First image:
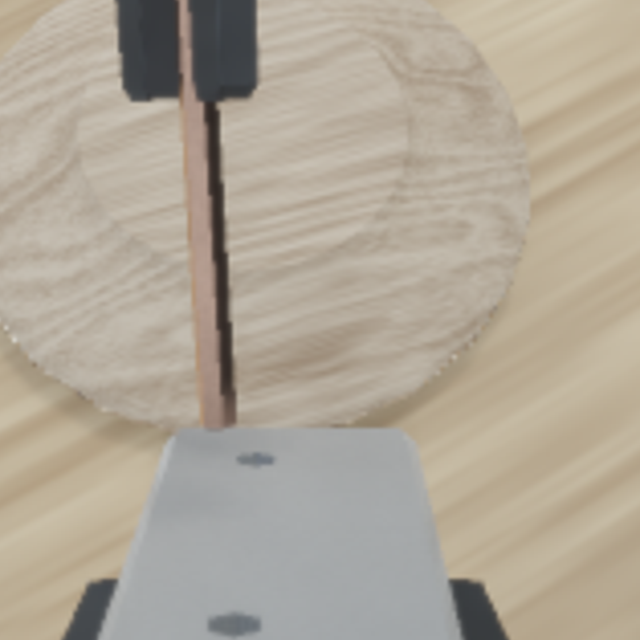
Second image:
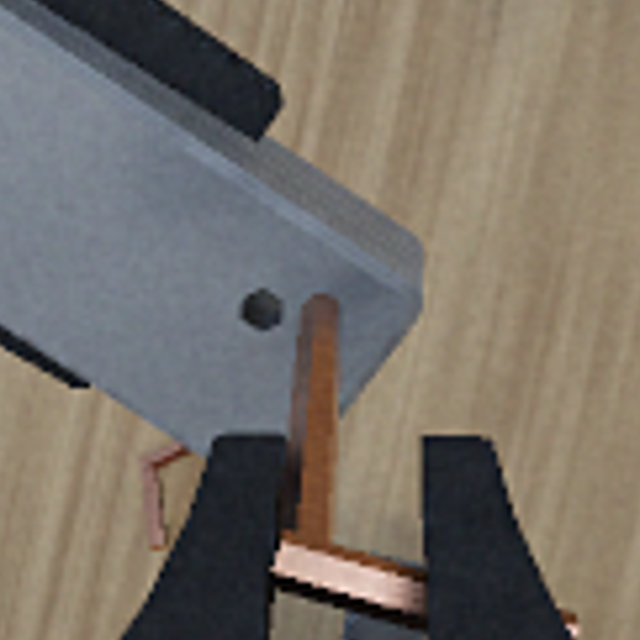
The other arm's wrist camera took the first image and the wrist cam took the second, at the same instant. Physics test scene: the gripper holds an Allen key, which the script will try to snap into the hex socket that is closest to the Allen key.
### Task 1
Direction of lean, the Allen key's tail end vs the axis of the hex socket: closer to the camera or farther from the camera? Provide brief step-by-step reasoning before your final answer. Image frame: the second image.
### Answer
If it were straight, the Allen key would be seen about 21° from end-on
It's seen about 19° from end-on
Its tail end leans 21 - 19 = 2° closer to the camera, so its tip points farther from the camera
Answer: Closer
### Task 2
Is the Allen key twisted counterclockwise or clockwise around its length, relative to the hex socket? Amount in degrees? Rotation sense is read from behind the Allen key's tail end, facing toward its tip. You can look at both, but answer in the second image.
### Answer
Unclear from this view: probably between 6° clockwise and 23° counterclockwise. I'd look again from closer, or from another side.
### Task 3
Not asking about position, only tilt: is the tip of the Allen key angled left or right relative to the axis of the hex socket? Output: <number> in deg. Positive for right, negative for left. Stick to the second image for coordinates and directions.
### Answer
-2
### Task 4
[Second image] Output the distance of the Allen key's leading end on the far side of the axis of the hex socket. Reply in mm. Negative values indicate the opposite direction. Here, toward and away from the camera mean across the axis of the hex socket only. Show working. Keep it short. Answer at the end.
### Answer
The second image: tip at [321, 311], hex socket at [262, 310]
The first image: tip at [218, 425], hex socket at [256, 459]
Let g be the gap along the axis, d the offset away from the second image's camera, and s the offset to the right in the second image
s ≈ 5.3 mm
In the second image it looks -1.3 mm out along the axis: 0.36 g + 0.93 d - 0.04 s = -1.3
In the first image it looks 3.5 mm out along the axis: 0.95 g + 0.11 d + 0.28 s = 3.5
Solving: g = 2.4 mm, d = -2.1 mm
Answer: -2.1
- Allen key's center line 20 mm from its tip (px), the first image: [206, 229]
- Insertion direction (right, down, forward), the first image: [0.00, 0.98, 0.20]
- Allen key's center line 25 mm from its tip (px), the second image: [314, 412]
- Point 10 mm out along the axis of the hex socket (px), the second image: [251, 350]
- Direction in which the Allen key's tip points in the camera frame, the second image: [0.07, -0.21, 0.97]
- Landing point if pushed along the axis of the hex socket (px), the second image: [323, 302]
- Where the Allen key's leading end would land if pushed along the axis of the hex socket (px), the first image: [219, 447]
